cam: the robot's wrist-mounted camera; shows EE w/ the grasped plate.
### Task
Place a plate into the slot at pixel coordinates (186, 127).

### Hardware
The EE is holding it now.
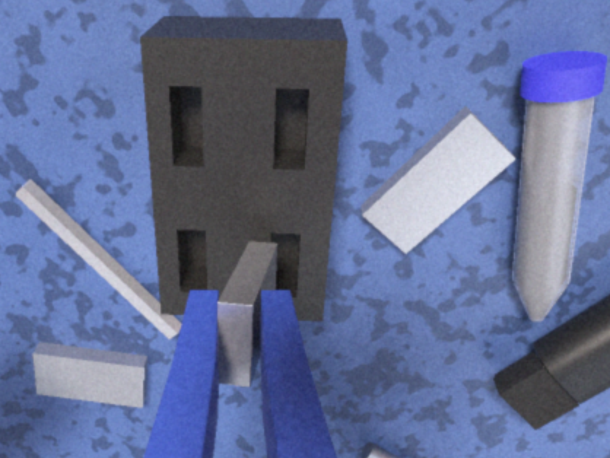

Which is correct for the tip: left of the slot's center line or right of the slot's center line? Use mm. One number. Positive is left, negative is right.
-26.4
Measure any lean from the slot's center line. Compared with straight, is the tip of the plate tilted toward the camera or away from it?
The tip is tilted 6° away from the camera.
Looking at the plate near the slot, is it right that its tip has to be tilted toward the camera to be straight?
Yes
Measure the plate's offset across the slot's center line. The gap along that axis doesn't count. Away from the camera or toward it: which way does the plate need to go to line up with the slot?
toward
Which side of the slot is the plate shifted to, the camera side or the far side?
The far side, 28.8 mm.
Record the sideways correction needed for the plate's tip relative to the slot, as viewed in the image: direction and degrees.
Left, 7°
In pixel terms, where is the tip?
(262, 276)
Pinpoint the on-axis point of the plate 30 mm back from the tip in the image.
(241, 327)
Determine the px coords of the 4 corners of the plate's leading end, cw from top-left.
(249, 241), (277, 243), (274, 311), (247, 308)
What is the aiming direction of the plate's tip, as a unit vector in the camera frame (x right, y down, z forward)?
[0.18, -0.43, 0.89]
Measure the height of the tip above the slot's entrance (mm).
9.1 mm
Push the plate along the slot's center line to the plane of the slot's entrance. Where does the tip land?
(263, 259)
